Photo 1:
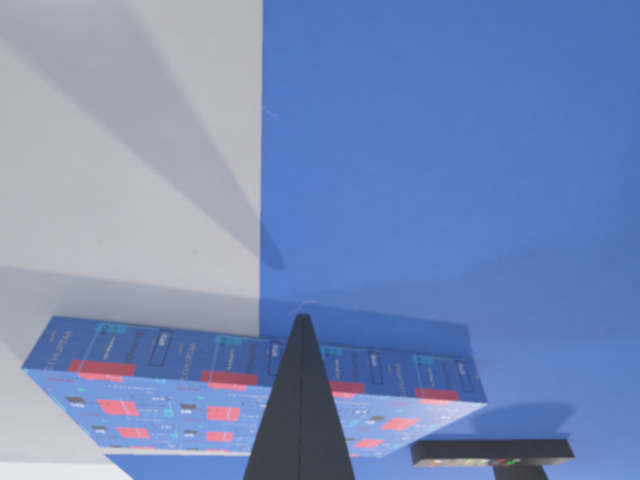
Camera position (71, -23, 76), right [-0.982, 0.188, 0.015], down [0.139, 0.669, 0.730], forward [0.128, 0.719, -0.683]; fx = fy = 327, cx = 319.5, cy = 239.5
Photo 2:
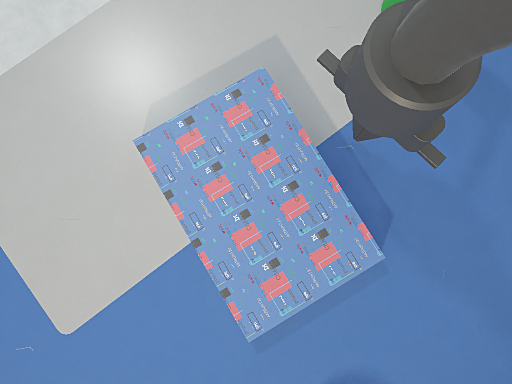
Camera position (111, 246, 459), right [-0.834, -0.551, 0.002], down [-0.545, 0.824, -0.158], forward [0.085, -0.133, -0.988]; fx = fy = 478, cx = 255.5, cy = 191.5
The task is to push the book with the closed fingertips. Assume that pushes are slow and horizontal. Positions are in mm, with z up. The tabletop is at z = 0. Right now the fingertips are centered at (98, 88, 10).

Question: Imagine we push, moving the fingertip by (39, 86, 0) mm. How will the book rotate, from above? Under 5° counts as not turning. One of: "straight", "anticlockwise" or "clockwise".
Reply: straight
